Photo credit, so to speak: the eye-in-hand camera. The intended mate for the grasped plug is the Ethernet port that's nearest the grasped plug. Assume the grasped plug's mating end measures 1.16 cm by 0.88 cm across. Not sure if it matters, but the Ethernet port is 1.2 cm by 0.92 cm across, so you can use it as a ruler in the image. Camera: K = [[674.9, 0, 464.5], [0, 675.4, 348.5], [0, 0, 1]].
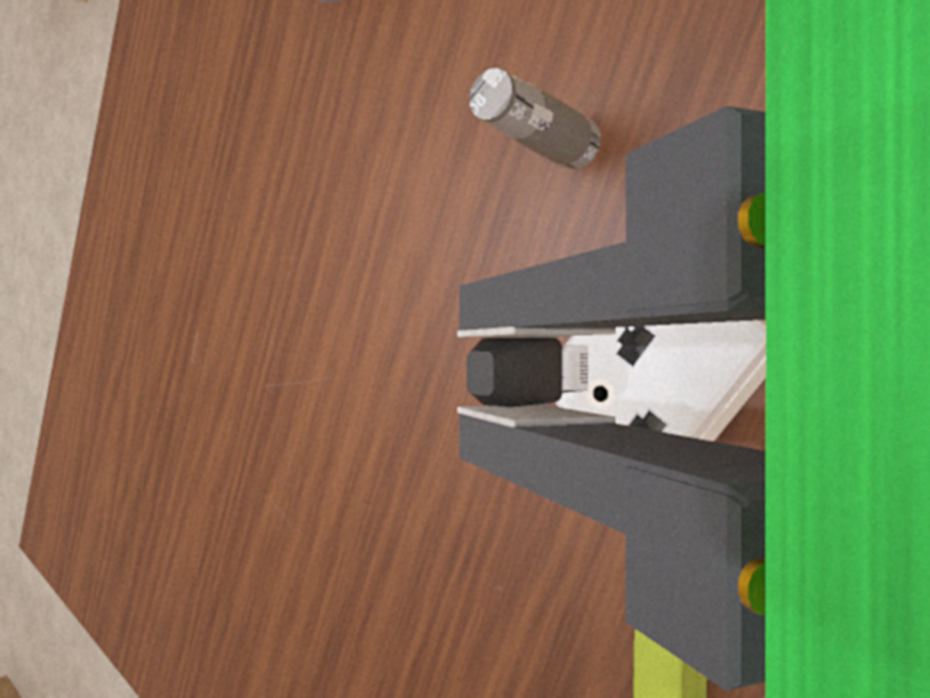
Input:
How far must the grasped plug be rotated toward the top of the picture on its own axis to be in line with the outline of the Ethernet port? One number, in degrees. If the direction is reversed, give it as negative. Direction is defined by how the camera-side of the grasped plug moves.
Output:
-37
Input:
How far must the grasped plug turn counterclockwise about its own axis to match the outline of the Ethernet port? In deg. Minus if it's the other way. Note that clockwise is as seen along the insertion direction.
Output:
-37
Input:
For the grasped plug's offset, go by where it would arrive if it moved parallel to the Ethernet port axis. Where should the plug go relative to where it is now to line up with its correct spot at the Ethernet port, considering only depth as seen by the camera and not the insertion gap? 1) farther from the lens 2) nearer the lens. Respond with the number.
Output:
2
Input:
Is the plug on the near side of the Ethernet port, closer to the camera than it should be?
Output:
No
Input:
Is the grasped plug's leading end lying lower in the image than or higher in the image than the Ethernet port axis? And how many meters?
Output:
lower, 0.0058 m
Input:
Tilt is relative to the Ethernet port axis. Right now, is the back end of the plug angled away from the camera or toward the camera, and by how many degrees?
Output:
Away from the camera, 9 degrees
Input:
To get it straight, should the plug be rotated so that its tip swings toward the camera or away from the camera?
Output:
Away from the camera
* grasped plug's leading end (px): (578, 367)
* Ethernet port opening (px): (635, 344)
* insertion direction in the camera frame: [0.57, -0.01, 0.82]
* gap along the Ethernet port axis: 0.0393 m
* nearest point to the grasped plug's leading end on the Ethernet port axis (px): (580, 344)
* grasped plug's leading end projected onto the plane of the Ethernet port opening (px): (634, 363)
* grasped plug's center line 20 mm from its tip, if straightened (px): (541, 370)
